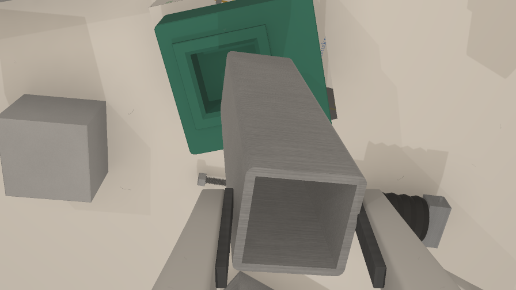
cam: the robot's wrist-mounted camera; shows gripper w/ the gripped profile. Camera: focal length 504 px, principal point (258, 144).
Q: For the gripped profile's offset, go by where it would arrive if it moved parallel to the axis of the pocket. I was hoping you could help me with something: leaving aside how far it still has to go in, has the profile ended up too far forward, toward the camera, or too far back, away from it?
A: forward

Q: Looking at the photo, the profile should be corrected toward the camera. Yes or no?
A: No

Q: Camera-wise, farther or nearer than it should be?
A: Nearer

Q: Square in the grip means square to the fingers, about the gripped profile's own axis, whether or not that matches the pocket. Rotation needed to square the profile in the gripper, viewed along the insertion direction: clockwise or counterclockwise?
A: Counterclockwise

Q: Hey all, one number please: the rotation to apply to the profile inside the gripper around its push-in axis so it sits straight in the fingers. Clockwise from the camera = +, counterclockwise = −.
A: -8°

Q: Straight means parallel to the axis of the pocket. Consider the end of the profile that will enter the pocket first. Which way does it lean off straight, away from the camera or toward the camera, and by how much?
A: Away from the camera, 2°

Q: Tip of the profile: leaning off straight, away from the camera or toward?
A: Away

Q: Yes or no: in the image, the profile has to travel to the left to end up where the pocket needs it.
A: Yes

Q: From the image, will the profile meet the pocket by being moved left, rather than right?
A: Yes

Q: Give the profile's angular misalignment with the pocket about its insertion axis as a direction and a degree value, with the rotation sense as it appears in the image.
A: clockwise 20 deg

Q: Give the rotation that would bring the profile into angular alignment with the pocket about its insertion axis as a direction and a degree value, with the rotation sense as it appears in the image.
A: anticlockwise 20 deg

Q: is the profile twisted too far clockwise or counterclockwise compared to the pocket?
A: clockwise

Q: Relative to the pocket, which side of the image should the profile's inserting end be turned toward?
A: Right

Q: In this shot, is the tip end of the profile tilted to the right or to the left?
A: It's tilted to the left.
